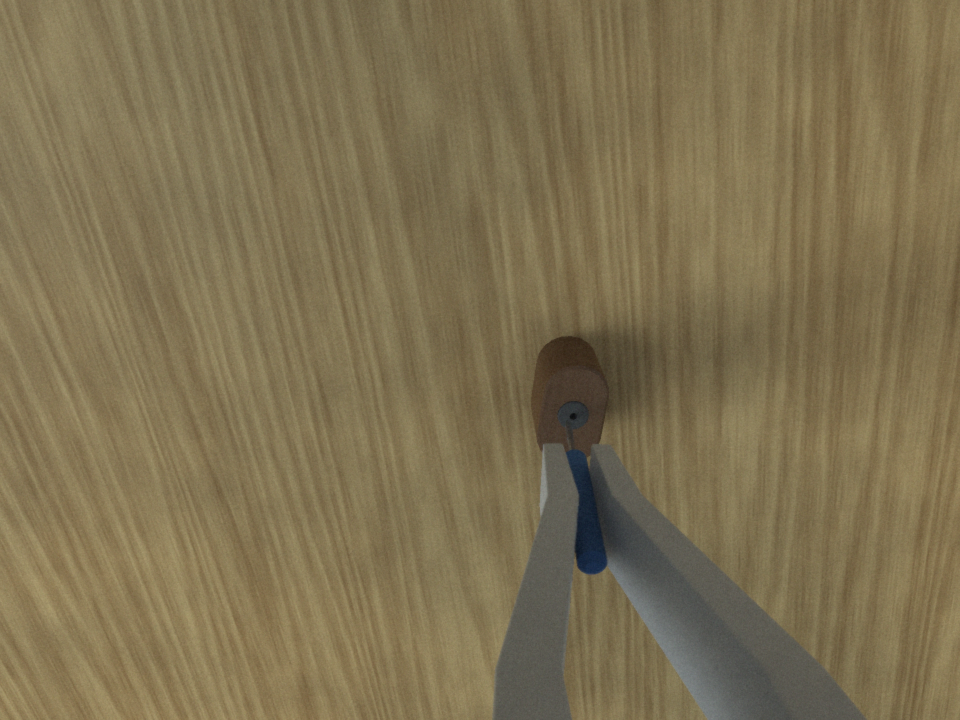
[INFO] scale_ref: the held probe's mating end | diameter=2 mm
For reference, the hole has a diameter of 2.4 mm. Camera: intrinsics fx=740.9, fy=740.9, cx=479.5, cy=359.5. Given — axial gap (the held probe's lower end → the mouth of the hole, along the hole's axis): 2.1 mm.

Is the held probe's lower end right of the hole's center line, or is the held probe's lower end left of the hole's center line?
Left

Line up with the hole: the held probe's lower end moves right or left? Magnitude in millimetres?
Right, 2.1 mm

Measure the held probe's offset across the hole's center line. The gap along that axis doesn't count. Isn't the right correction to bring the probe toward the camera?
No

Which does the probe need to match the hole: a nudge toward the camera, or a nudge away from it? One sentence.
It needs a nudge away from the camera.

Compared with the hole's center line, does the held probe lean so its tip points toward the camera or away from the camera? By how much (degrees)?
Toward, 1 deg

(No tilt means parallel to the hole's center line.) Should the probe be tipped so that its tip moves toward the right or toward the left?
Its tip should move toward the left.

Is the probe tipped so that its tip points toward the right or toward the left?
Its tip points toward the right.

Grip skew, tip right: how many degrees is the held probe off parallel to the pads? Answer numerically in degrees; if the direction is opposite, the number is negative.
+2

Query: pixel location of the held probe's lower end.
[567, 419]

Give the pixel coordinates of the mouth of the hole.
[573, 416]

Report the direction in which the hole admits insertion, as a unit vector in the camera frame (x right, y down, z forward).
[-0.02, -0.41, 0.91]

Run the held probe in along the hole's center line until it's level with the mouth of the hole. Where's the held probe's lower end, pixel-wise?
[566, 416]

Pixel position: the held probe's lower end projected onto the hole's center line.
[574, 419]
